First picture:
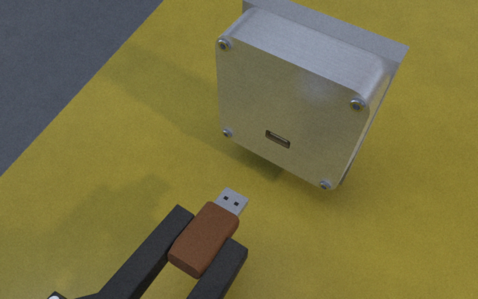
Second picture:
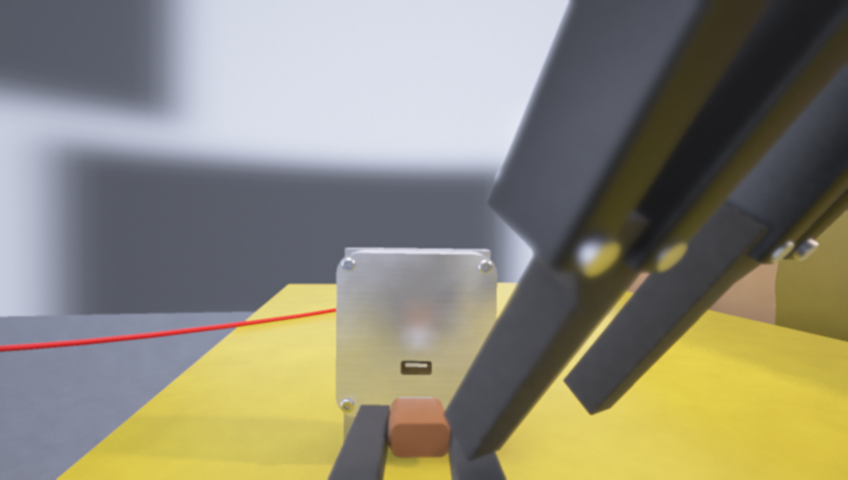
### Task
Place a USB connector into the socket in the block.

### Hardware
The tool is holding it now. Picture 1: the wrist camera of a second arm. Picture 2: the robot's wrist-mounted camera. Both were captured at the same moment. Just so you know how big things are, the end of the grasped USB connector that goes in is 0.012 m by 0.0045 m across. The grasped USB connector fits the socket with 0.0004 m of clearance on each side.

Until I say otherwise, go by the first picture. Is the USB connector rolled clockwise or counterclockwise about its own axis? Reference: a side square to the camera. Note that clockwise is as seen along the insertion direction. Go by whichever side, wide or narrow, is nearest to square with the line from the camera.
counterclockwise
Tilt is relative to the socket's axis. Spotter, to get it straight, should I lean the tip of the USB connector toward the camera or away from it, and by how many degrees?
Toward the camera, 11°
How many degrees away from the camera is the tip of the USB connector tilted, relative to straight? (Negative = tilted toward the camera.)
11°
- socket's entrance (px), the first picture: (277, 139)
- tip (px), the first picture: (237, 195)
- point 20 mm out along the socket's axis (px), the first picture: (256, 168)
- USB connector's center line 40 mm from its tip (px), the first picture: (184, 265)
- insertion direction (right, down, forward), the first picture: [0.55, -0.69, 0.47]
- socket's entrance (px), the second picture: (416, 367)
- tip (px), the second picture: (415, 404)
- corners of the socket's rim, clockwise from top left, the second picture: (401, 361), (430, 362), (430, 373), (401, 373)
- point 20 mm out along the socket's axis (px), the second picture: (415, 385)
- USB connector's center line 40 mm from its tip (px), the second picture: (420, 439)
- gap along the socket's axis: 36.8 mm
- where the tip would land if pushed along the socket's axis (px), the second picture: (416, 368)
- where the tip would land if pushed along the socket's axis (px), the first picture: (277, 139)
